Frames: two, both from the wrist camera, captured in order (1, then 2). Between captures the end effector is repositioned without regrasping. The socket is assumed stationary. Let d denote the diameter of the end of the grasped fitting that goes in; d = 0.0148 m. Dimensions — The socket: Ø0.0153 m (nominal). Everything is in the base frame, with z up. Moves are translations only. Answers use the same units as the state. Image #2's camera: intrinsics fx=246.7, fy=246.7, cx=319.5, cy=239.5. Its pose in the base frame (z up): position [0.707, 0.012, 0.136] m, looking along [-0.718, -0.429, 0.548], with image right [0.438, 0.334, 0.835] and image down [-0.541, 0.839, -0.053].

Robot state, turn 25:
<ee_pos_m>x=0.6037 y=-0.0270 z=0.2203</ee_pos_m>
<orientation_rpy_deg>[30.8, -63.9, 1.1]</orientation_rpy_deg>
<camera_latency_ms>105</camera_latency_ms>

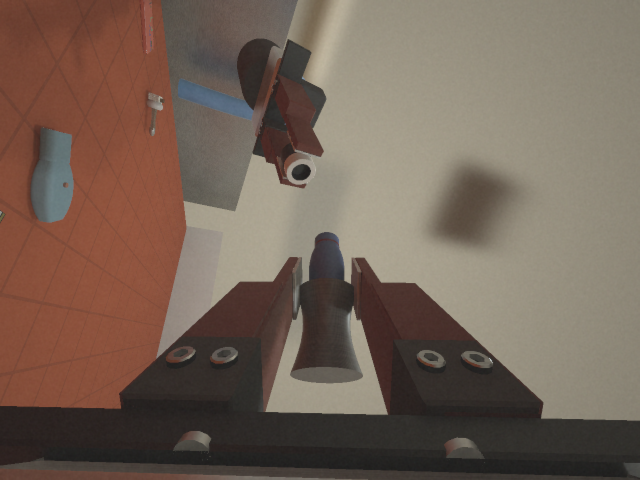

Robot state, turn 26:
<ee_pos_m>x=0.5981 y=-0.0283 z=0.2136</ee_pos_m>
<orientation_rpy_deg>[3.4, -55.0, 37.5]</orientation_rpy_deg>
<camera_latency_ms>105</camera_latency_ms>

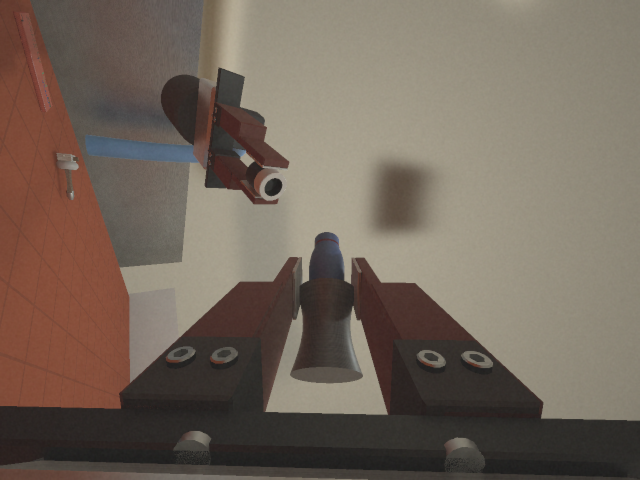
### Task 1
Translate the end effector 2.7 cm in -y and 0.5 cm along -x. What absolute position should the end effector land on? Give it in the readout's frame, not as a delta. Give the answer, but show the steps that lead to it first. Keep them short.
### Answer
Now at x=0.5981 y=-0.0283 z=0.2136
Move by x=-0.0050 y=-0.0270 z=0.0000
x: 0.5981 - 0.0050 = 0.5931
y: -0.0283 - 0.0270 = -0.0553
z: 0.2136 + 0.0000 = 0.2136
So: x=0.5931 y=-0.0553 z=0.2136
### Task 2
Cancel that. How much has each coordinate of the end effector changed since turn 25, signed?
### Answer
x=-0.0056 y=-0.0013 z=-0.0067
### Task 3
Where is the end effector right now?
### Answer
x=0.5981 y=-0.0283 z=0.2136
